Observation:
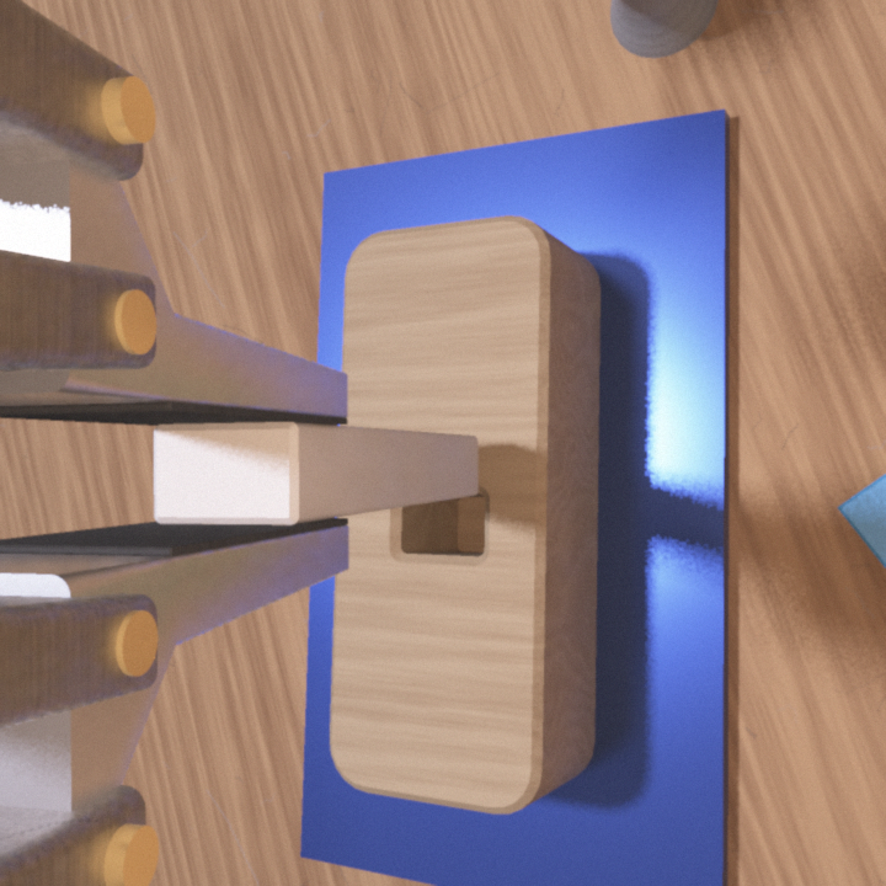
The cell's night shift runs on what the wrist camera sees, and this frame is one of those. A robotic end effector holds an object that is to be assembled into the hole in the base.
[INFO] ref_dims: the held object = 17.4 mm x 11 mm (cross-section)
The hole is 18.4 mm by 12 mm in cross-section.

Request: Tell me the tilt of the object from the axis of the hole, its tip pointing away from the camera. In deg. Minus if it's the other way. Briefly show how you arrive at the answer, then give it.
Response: Tip at (433, 465)
50 mm back along its center line: (334, 469)
If it were straight, that would be at (269, 445)
The difference has a component of 61.4 px towards the camera
At about 5.83 px/mm, that's 61.4 / 5.83 = 10.5 mm
Its tail end leans asin(10.5 / 50) = 12° that way, so its tip points away from the camera
=> 12
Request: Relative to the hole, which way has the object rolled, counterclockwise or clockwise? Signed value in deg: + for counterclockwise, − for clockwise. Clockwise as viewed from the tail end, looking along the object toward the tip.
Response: 1
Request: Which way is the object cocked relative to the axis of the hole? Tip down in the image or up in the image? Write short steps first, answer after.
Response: Tip at (433, 465)
50 mm back along its center line: (334, 469)
If it were straight, that would be at (269, 445)
The difference has a component of 20.0 px down in the image
At about 7.09 px/mm, that's 20.0 / 7.09 = 2.8 mm
Its tail end leans asin(2.8 / 50) = 3° that way, so its tip points up in the image
=> up
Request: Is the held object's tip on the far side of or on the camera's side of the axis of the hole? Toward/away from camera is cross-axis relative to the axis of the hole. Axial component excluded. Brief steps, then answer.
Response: Tip at (433, 465), hole at (438, 524)
Gap along the axis ≈ 9.3 mm
Pushed straight in, it lands at (455, 468)
Its miss has a component of 13.8 px towards the camera
Scale that way ≈ 4.58 px/mm
Offset = 13.8 / 4.58 = 3.0 mm
=> camera's side
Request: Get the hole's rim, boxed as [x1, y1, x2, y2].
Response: [396, 492, 481, 557]
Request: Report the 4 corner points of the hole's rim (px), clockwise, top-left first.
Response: (398, 492), (481, 493), (480, 557), (396, 553)
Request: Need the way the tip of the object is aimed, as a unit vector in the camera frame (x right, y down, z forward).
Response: [0.27, 0.02, 0.96]
